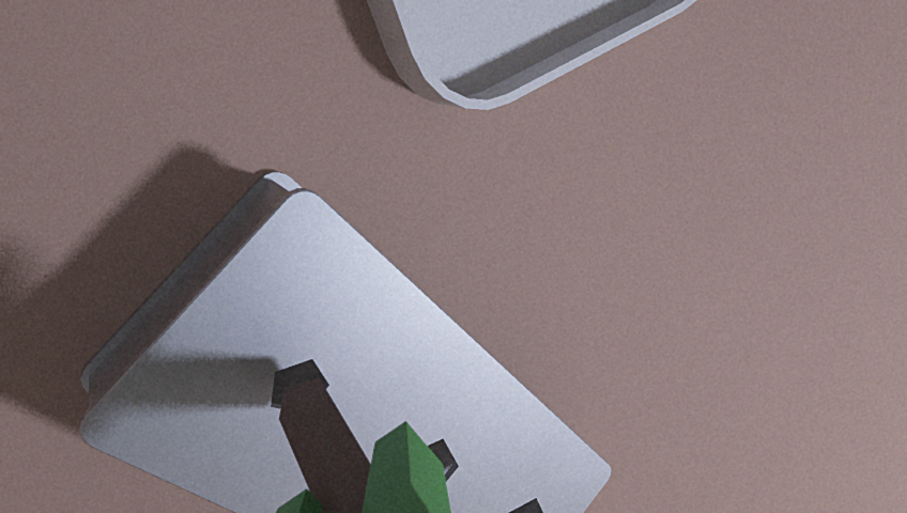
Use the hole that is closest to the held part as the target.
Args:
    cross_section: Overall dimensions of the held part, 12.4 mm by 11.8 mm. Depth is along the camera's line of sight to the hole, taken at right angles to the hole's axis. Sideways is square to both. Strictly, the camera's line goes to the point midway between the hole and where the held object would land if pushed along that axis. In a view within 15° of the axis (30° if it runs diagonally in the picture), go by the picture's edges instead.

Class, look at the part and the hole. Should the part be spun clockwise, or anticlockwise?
anticlockwise
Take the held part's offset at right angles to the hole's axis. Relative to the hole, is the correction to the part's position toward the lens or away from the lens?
Away from the lens
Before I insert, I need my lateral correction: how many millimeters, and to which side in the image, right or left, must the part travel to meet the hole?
0.6 mm, right
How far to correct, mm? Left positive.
-0.6 mm
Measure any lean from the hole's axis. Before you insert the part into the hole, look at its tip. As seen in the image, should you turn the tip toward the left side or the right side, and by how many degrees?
The left side, 2 degrees
